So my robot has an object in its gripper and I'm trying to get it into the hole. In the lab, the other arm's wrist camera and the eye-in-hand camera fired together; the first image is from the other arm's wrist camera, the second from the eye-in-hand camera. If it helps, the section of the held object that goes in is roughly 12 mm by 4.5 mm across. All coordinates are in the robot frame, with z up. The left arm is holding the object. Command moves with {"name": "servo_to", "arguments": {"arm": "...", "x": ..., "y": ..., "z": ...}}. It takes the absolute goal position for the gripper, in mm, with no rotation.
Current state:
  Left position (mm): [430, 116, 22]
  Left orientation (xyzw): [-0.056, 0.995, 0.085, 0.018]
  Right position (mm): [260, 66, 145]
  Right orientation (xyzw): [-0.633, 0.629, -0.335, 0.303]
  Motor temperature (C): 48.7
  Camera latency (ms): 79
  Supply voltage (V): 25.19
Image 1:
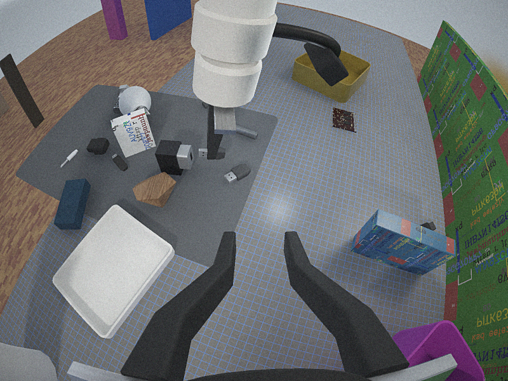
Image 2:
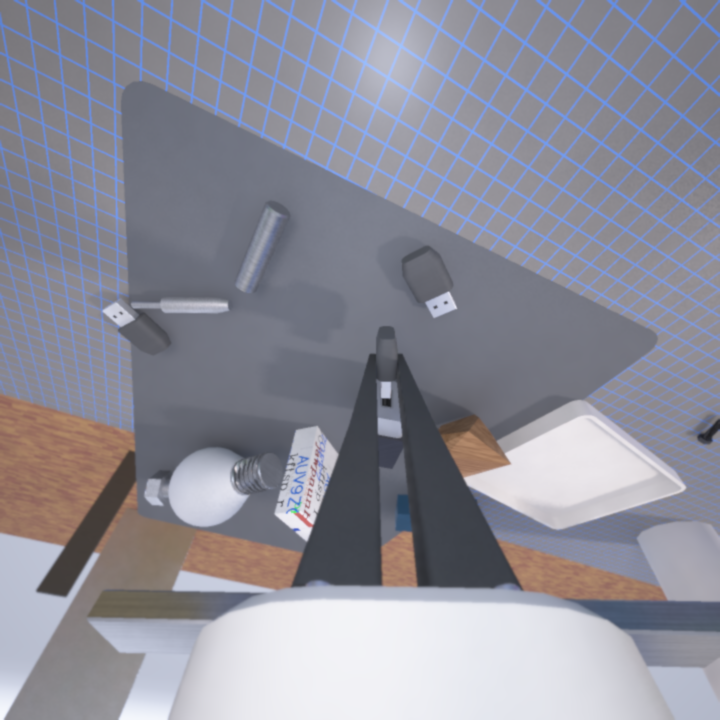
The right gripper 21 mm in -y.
{"name": "servo_to", "arguments": {"arm": "right", "x": 260, "y": 45, "z": 145}}
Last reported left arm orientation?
[-0.056, 0.995, 0.085, 0.018]
